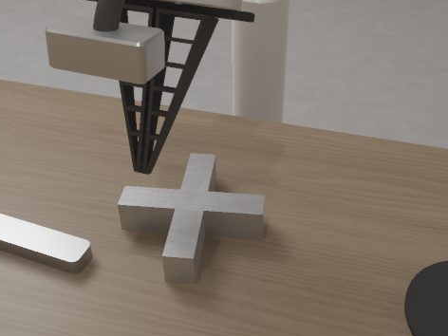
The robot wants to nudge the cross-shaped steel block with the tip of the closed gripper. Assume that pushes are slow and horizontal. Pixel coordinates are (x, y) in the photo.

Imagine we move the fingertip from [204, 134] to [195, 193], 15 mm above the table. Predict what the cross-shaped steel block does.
It slides along with almost no turn.
